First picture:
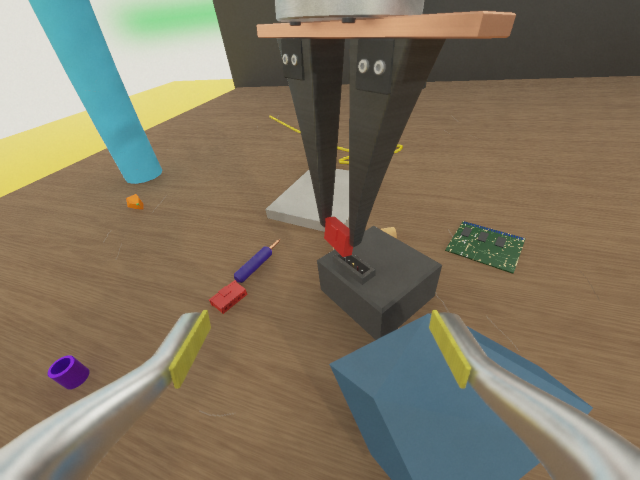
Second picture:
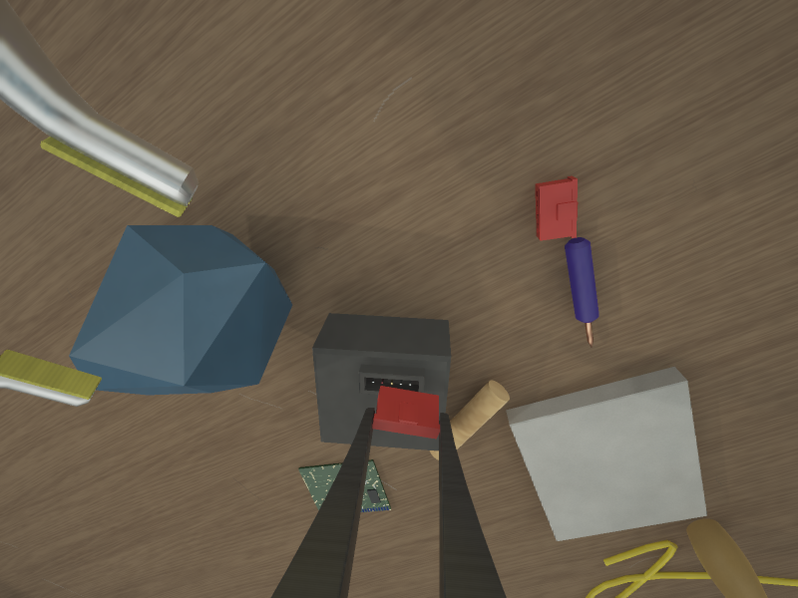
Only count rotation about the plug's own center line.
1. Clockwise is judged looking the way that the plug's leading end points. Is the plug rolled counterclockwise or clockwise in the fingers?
Clockwise

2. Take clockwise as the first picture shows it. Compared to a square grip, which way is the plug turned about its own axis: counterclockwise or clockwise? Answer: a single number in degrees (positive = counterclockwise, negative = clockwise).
-9.7

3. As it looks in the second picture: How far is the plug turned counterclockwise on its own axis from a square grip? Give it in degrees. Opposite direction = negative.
-9.7

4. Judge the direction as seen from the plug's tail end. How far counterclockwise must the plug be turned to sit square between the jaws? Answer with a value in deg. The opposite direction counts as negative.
+9.7
